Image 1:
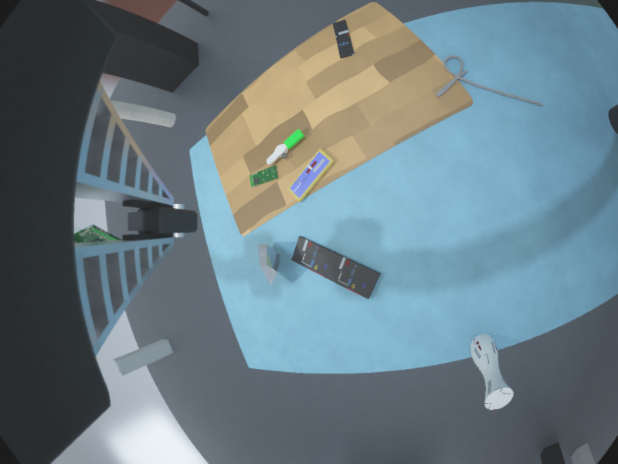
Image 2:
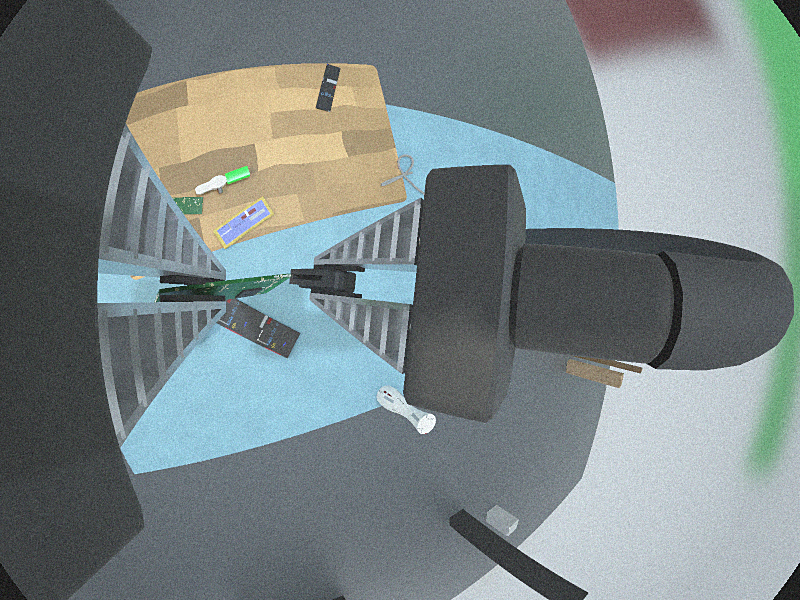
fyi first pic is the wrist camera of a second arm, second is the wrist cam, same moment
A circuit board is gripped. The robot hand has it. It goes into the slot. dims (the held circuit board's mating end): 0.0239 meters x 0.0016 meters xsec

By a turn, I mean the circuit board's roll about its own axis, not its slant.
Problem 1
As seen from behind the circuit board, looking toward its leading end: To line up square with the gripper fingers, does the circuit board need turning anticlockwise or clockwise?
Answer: clockwise

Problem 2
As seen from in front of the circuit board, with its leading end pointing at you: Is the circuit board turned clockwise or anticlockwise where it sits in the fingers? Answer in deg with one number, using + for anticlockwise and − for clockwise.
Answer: -17

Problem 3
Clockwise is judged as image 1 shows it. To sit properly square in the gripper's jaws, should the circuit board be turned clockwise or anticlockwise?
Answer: anticlockwise
